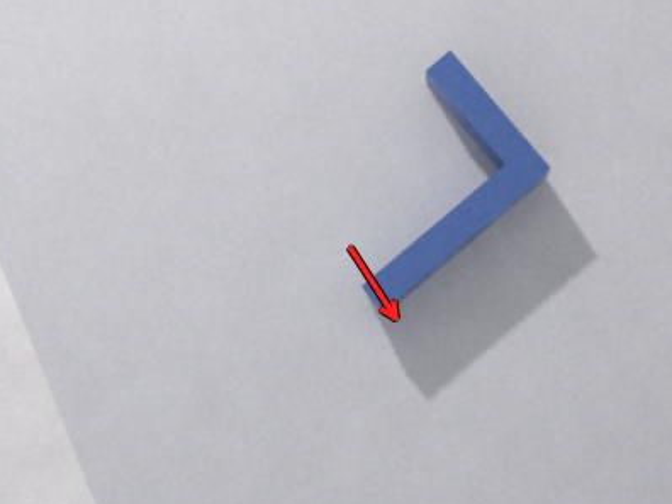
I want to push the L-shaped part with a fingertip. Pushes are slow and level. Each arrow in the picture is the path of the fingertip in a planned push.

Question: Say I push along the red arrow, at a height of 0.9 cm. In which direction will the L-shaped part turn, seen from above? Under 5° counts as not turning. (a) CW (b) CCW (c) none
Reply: b
